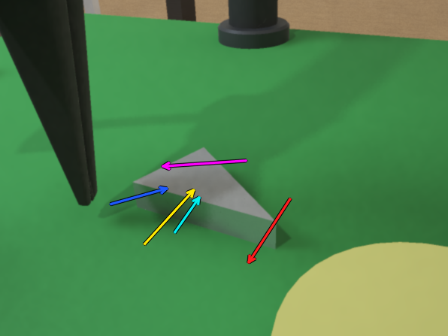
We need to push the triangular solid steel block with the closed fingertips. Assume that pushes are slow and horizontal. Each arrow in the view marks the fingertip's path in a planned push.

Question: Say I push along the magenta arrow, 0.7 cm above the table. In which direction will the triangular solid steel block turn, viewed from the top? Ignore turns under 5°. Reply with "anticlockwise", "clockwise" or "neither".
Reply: anticlockwise
